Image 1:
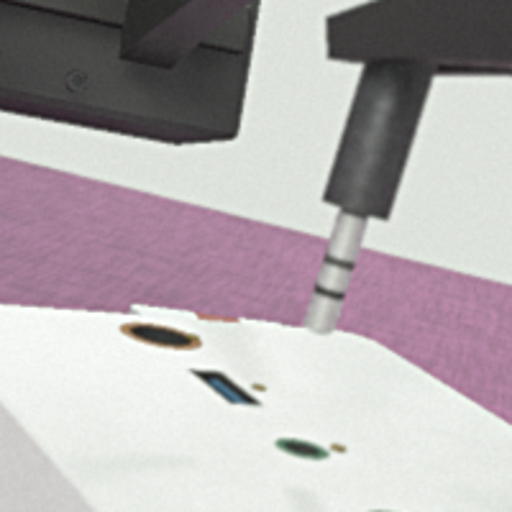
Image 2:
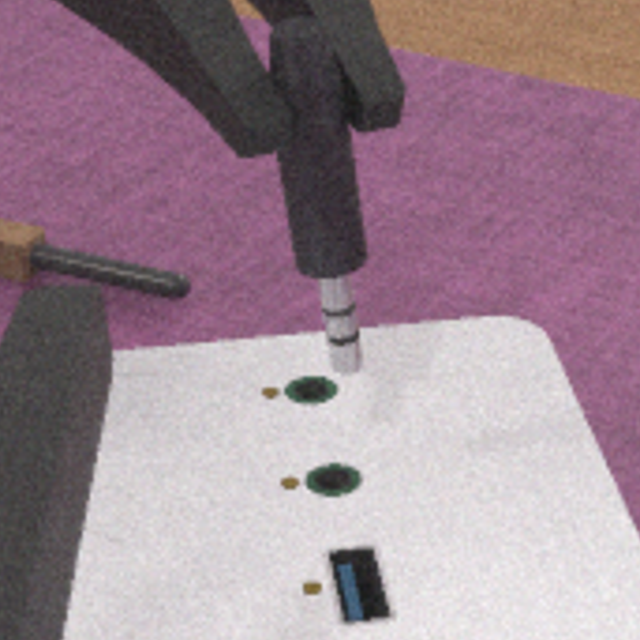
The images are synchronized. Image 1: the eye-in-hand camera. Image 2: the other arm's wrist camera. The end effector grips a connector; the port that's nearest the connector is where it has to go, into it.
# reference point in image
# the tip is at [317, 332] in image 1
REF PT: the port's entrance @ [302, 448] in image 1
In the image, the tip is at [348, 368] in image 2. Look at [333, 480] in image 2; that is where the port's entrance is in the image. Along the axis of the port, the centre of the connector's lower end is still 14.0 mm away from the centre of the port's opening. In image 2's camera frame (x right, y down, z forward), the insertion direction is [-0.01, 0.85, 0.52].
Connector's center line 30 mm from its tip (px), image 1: [399, 68]
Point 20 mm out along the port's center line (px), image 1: [342, 280]
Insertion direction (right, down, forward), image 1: [-0.22, 0.95, 0.21]
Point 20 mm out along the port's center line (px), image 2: [327, 325]
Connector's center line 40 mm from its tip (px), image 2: [296, 32]
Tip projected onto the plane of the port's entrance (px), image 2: [351, 475]
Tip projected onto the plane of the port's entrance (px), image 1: [288, 450]
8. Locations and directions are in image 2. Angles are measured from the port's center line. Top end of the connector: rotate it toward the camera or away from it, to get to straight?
Away
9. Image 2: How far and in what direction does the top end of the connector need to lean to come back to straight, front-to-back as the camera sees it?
3° away from the camera
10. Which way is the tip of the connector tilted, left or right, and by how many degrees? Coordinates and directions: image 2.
Right, 6 degrees
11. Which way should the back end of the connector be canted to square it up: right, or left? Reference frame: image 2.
It should be canted right.
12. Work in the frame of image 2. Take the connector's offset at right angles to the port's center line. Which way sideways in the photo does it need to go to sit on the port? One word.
left
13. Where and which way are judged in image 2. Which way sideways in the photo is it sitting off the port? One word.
right
